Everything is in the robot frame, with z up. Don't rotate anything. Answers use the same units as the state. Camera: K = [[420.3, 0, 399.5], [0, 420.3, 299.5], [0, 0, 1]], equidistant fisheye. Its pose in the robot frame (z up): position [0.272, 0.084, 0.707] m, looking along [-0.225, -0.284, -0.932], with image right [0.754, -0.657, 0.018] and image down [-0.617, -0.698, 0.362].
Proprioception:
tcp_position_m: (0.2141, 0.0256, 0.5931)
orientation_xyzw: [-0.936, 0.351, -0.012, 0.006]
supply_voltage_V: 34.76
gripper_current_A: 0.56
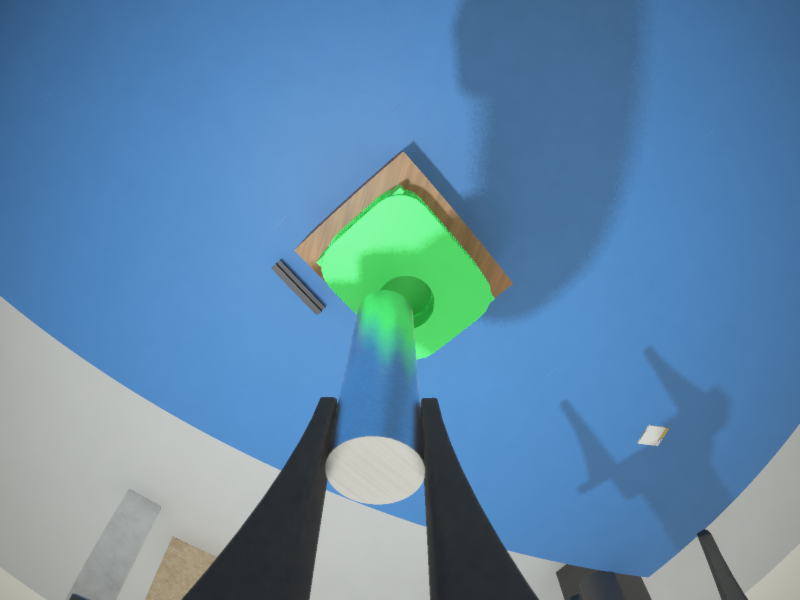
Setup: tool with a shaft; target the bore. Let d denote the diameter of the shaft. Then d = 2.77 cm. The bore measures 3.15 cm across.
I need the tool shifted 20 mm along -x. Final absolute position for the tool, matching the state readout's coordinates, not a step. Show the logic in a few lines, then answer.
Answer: Now at (0.2141, 0.0256, 0.5931)
Move by (-0.0200, 0.0000, 0.0000)
x: 0.2141 - 0.0200 = 0.1941
y: 0.0256 + 0.0000 = 0.0256
z: 0.5931 + 0.0000 = 0.5931
Answer: (0.1941, 0.0256, 0.5931)

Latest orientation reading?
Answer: [-0.936, 0.351, -0.012, 0.006]

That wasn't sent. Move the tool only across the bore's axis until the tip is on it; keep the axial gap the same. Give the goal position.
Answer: (0.2212, 0.0172, 0.5931)
